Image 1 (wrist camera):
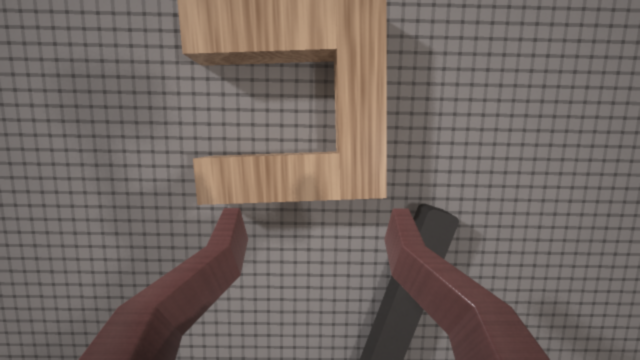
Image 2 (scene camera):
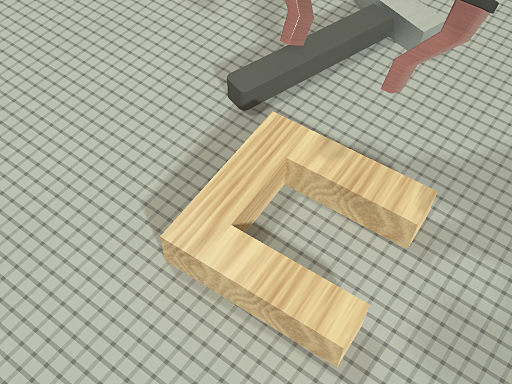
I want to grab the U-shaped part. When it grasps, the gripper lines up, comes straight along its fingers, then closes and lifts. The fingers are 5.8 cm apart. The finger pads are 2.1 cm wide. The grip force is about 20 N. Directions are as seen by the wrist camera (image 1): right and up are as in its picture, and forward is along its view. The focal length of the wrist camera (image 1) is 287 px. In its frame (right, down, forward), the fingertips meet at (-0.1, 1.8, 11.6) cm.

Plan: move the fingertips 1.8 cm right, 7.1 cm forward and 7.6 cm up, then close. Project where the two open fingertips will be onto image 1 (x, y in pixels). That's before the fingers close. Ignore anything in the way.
(301, 90) and (390, 91)

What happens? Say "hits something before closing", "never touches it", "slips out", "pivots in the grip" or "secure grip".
secure grip

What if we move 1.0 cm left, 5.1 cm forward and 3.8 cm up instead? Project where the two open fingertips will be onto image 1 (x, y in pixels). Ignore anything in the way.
(250, 146) and (350, 146)

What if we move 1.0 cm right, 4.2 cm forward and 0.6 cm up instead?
(282, 202) and (388, 202)

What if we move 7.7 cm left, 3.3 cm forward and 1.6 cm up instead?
(112, 184) and (224, 184)

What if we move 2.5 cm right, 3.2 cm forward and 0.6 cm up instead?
(309, 202) and (421, 203)

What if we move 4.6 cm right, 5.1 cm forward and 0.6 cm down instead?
(347, 221) and (446, 221)

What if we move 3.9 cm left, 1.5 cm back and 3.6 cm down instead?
(121, 333) and (287, 333)
